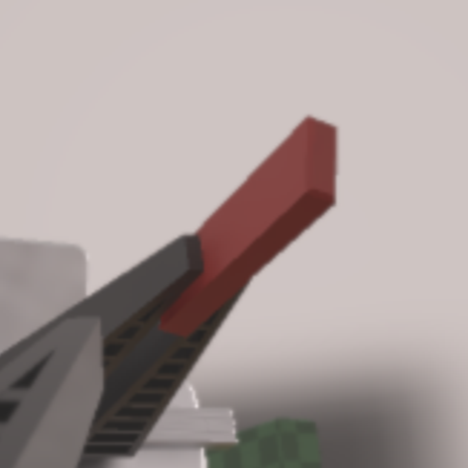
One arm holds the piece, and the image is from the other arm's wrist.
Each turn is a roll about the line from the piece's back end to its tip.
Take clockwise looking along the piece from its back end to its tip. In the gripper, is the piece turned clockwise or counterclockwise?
counterclockwise
